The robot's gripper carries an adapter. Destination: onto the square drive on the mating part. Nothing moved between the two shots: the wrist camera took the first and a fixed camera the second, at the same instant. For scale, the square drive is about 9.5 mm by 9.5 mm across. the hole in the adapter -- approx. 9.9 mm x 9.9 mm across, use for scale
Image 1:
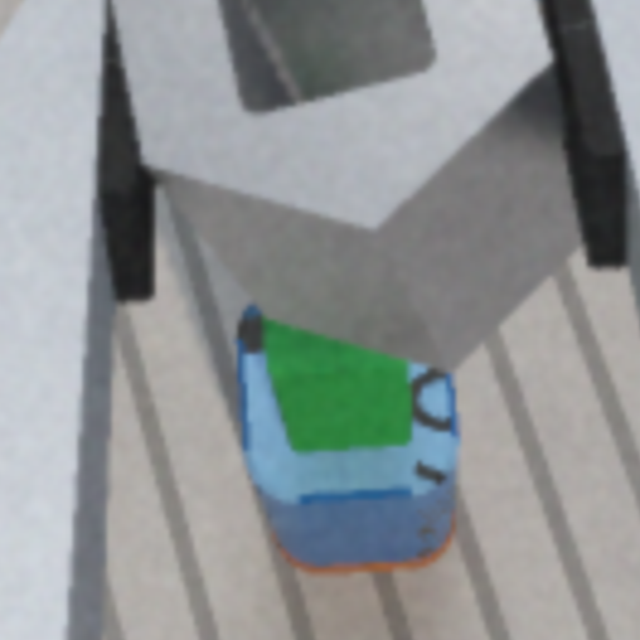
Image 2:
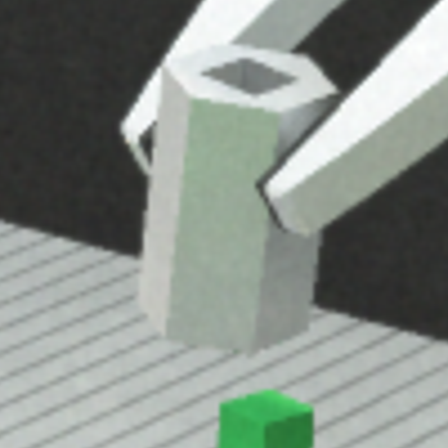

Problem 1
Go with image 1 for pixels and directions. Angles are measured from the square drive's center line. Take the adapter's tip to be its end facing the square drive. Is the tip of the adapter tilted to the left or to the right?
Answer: The tip is tilted to the right.
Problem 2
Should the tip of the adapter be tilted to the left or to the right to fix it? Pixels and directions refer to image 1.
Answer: The tip should be tilted to the left.
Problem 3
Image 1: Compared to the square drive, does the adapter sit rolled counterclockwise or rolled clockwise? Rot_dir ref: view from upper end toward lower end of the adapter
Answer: counterclockwise
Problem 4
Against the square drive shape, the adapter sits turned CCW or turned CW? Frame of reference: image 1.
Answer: CCW
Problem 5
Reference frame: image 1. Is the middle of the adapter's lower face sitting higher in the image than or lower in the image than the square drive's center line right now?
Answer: higher
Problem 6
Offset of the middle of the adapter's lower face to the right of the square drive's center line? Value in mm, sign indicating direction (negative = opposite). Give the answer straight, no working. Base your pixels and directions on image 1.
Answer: 5.1
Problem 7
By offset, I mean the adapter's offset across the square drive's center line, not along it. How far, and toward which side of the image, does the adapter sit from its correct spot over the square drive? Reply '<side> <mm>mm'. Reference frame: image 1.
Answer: right 5.1mm
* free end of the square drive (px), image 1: (332, 299)
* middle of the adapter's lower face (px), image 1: (404, 187)
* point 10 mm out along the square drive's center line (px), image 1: (327, 263)
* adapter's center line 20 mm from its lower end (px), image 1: (360, 92)
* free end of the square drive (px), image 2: (266, 406)
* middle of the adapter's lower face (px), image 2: (222, 318)
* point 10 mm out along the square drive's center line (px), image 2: (269, 336)
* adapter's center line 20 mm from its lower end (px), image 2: (238, 182)
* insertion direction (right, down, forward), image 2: [-0.04, 0.96, 0.27]
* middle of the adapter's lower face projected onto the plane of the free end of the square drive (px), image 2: (219, 401)
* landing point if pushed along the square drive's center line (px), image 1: (405, 235)
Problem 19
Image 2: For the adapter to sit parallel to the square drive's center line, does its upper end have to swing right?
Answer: no
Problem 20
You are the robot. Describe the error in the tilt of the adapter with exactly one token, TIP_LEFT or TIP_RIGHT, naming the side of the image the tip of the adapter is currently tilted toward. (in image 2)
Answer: TIP_LEFT
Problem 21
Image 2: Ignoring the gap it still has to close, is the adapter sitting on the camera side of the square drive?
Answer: No
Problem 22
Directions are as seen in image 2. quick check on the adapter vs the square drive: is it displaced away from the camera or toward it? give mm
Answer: away from the camera, 1.3 mm
